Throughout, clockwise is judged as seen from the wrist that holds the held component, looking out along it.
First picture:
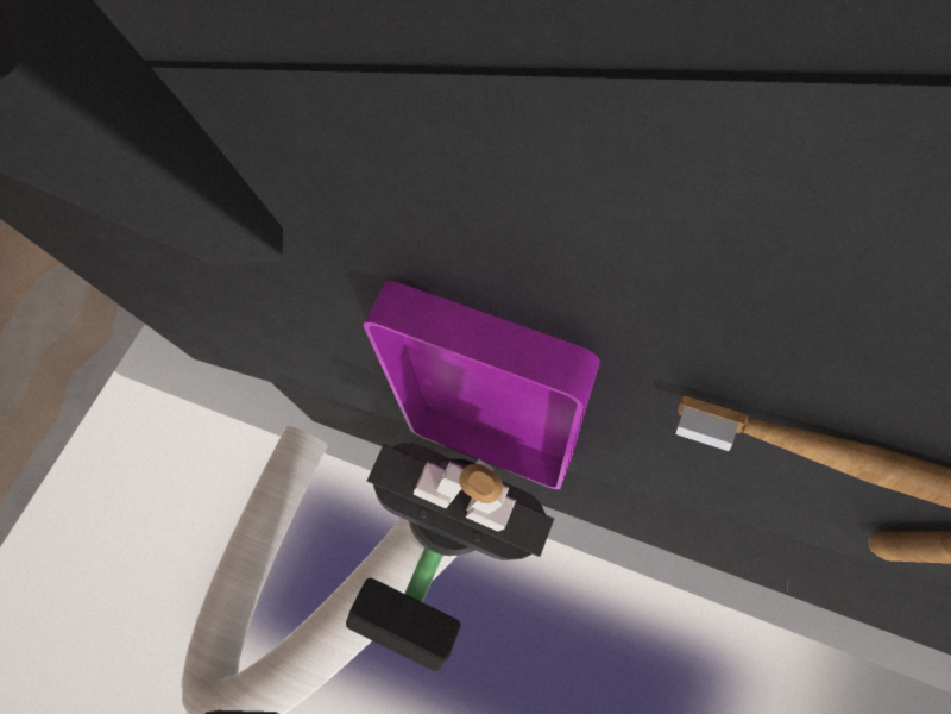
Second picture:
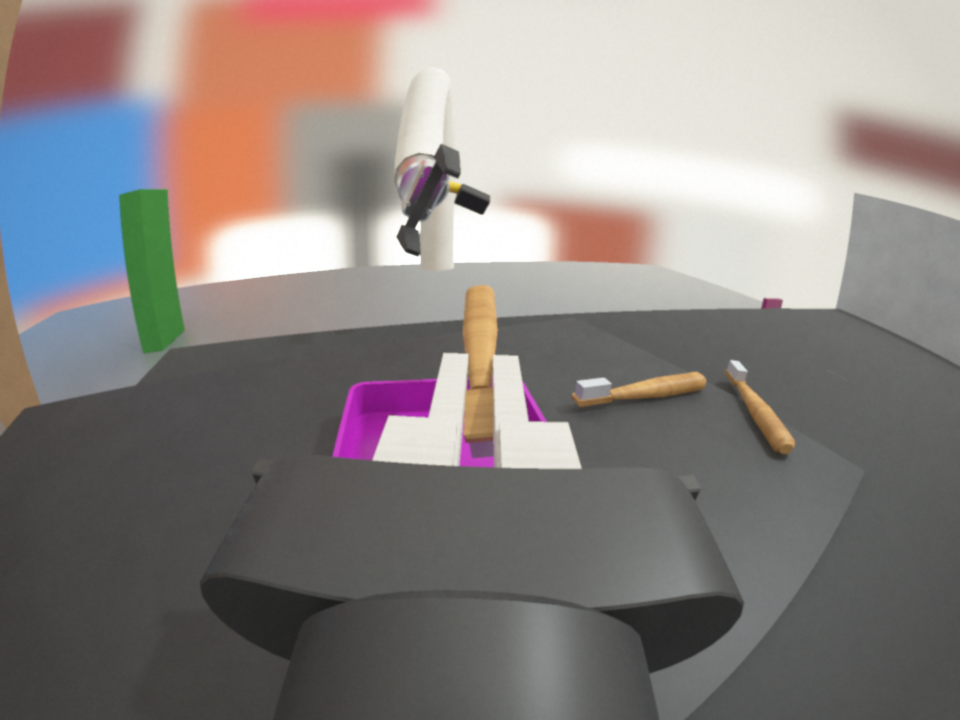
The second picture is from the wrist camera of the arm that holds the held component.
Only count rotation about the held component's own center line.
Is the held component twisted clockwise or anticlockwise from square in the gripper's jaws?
anticlockwise
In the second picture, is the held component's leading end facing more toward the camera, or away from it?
away
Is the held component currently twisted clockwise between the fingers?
no
